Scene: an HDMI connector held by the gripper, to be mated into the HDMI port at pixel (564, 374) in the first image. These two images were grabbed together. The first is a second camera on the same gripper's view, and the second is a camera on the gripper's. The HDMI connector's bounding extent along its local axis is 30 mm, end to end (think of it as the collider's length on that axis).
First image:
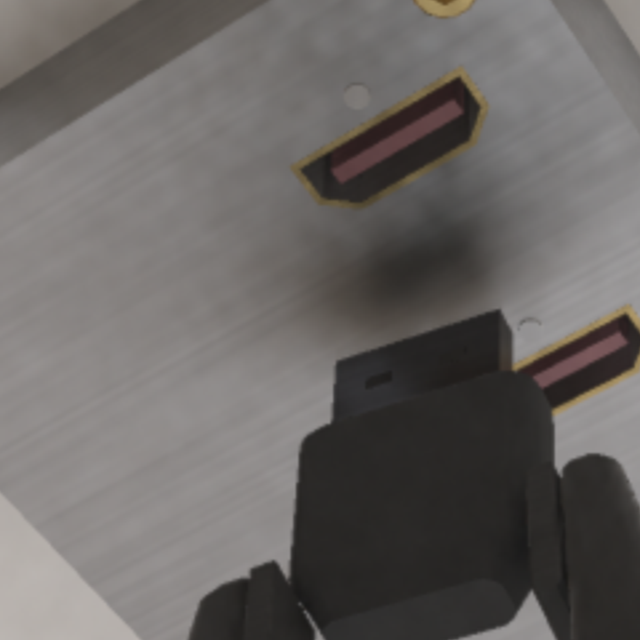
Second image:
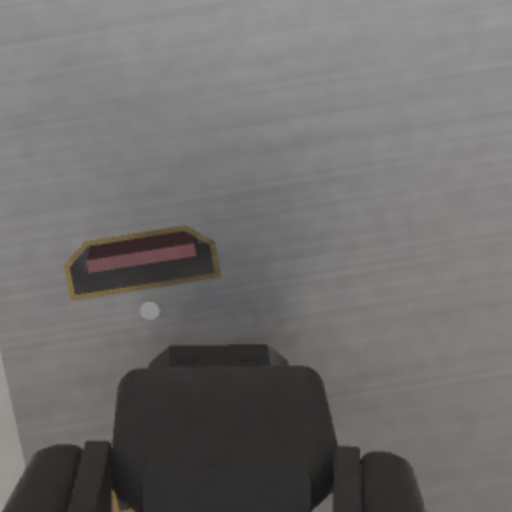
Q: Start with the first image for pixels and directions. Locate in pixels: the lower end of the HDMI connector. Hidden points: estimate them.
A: (428, 353)
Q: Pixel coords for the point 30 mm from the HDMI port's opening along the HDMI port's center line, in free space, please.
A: (577, 612)
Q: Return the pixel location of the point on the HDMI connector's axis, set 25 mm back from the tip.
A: (420, 577)
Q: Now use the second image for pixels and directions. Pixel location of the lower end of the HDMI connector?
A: (218, 365)
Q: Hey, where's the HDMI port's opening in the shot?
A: (140, 261)
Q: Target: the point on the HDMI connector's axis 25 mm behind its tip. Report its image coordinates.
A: (225, 472)
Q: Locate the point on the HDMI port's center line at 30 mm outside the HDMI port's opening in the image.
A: (115, 396)
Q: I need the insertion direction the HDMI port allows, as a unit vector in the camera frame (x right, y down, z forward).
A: [-0.02, -0.22, 0.97]
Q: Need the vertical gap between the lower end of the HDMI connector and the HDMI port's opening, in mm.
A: 4.8 mm
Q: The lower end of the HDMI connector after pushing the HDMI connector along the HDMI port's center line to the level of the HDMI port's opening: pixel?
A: (219, 344)
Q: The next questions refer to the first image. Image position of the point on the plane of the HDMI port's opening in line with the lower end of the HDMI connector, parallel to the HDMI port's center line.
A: (428, 319)
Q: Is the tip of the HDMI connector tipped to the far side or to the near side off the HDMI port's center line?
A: near side
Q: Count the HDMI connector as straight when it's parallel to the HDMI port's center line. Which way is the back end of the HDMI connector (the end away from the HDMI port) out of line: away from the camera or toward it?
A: Away from the camera
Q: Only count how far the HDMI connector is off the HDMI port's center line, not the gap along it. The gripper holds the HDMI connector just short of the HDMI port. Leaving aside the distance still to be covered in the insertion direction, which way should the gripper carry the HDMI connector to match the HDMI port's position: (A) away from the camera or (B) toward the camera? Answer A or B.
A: A
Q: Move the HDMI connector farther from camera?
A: Yes
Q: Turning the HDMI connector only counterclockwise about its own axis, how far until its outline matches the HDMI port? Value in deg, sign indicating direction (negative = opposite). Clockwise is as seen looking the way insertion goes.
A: +9.9
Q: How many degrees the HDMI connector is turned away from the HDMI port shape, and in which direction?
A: 9.9° clockwise
